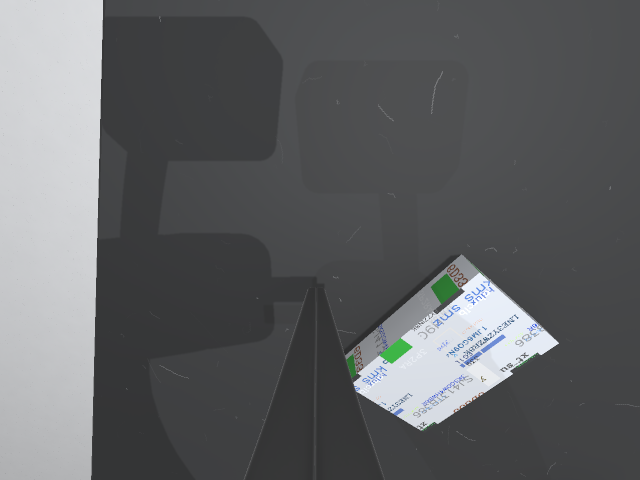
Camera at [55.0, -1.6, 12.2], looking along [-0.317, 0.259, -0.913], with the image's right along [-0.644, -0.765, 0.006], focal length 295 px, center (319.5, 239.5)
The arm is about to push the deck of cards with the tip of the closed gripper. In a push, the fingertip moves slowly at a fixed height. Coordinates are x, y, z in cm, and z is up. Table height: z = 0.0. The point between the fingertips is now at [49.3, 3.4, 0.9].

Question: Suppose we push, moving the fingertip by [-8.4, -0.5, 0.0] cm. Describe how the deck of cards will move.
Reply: It slides, and turns counterclockwise by about 40° (seen from above).

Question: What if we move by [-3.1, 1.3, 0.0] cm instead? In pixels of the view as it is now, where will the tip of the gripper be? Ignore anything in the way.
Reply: [336, 345]
